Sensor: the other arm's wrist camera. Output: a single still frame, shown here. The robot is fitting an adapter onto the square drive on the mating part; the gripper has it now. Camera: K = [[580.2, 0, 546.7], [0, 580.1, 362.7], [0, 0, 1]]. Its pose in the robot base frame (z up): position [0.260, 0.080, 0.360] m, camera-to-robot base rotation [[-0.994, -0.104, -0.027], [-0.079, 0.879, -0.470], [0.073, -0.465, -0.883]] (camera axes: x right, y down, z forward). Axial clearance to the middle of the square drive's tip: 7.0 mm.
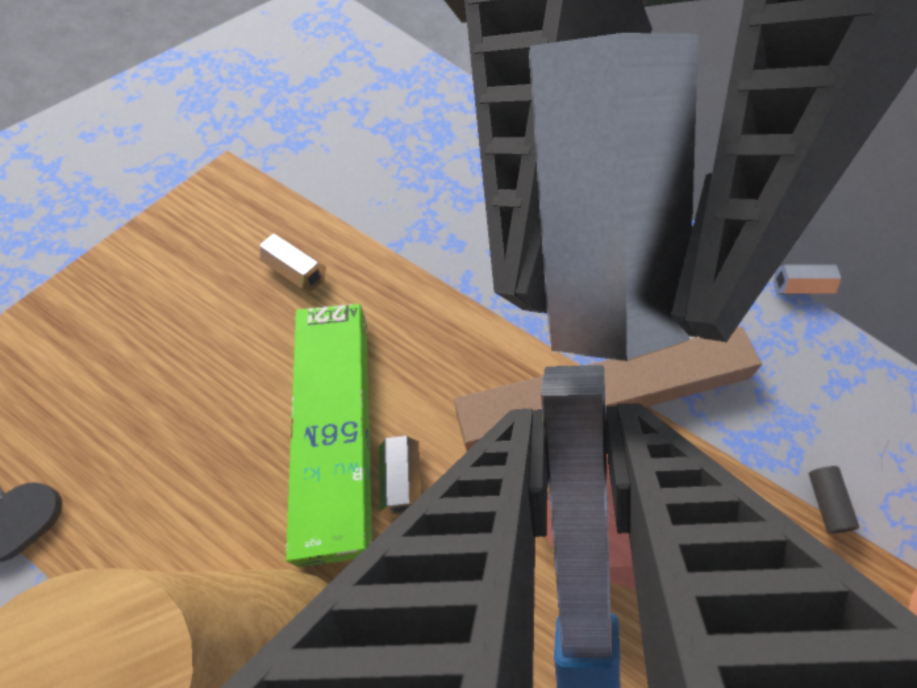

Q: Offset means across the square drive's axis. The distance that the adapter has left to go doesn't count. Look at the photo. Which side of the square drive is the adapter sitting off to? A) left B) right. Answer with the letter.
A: B
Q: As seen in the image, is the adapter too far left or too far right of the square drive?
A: Too far right
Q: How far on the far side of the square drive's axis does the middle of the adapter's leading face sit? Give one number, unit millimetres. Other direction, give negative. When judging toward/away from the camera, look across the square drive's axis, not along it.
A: 0.9
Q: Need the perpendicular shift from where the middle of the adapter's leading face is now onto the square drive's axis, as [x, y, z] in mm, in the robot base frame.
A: [6.3, 1.2, -0.5]
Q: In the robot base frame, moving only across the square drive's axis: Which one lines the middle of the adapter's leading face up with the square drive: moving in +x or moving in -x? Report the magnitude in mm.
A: +x, 6.3 mm
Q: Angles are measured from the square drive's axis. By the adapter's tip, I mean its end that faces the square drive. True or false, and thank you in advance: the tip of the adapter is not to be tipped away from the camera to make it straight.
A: False
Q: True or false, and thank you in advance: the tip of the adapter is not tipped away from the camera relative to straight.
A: True
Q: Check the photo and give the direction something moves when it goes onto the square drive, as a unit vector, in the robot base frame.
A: [-0.17, 0.57, -0.80]
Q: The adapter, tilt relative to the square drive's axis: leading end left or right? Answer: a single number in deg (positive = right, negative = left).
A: 0
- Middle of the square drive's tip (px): [573, 379]
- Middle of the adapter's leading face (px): [614, 333]
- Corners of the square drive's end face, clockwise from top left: [544, 366], [604, 364], [605, 394], [540, 395]
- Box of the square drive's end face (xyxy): [540, 364, 605, 395]
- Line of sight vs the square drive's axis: 62°
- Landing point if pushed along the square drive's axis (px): [615, 375]
